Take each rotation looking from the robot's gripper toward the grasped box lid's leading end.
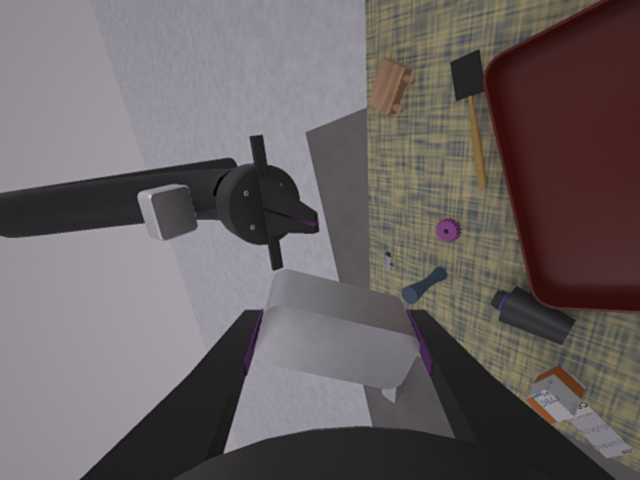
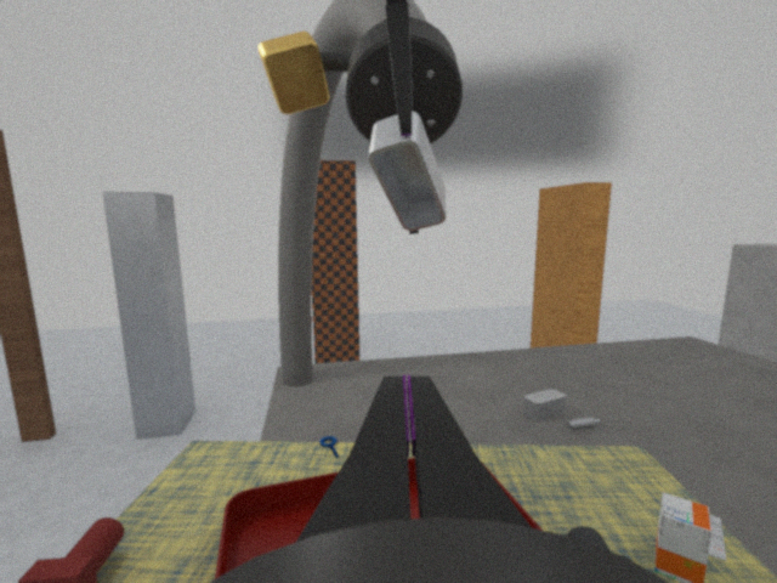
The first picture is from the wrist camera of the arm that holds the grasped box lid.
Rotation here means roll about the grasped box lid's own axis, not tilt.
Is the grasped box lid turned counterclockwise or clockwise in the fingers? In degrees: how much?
clockwise, 16.5°
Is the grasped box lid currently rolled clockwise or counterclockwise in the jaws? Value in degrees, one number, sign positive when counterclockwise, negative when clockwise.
-16.5
